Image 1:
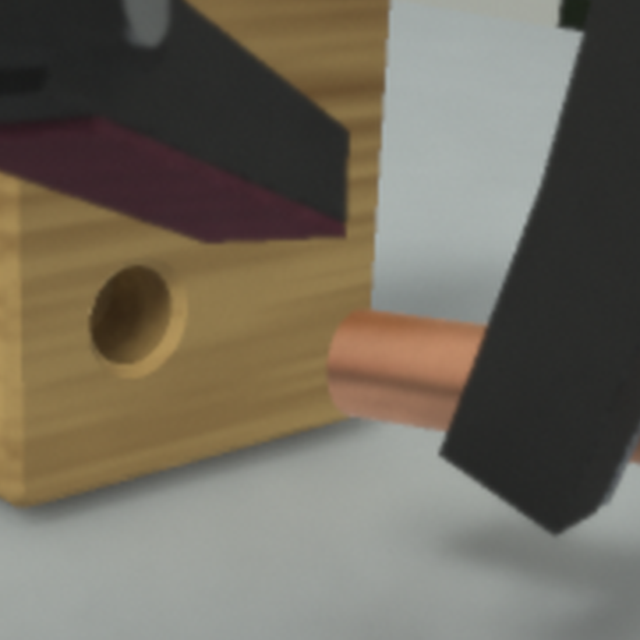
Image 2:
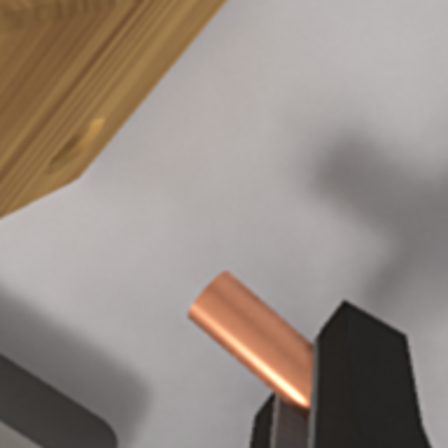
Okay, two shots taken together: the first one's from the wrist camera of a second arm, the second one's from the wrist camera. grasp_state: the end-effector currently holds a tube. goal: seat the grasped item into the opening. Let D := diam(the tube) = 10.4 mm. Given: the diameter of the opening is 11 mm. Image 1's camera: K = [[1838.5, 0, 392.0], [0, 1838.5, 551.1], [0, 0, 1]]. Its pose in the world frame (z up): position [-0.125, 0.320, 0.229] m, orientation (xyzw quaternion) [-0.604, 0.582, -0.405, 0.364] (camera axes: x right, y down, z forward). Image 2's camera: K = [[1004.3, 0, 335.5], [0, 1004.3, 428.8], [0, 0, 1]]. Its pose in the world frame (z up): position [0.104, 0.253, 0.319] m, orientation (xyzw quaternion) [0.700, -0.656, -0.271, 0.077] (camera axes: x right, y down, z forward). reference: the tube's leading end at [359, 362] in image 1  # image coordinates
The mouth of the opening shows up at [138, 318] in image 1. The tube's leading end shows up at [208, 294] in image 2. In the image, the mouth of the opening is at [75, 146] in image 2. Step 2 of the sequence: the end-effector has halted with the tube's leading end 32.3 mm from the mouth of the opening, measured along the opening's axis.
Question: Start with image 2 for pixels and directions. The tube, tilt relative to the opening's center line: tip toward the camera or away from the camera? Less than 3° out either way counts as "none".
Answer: away

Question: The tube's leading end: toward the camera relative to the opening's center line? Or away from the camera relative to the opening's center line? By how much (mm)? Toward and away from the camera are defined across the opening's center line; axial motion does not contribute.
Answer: 3.9 mm toward

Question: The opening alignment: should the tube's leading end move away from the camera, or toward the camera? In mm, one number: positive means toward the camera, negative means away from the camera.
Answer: -3.9

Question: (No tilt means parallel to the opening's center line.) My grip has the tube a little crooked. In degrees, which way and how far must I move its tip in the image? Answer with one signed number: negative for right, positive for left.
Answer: -5°

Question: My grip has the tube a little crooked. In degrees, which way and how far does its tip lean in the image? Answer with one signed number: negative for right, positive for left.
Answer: 5°
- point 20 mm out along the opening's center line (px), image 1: [262, 368]
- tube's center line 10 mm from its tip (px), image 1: [446, 375]
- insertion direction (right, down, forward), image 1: [-0.71, -0.33, 0.63]
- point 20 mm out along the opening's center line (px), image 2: [161, 237]
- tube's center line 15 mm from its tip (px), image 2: [276, 353]
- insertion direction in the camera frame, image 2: [-0.68, -0.71, -0.17]
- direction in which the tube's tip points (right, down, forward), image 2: [-0.76, -0.65, 0.03]
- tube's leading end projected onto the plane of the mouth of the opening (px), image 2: [67, 147]
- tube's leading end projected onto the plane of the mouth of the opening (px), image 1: [148, 281]
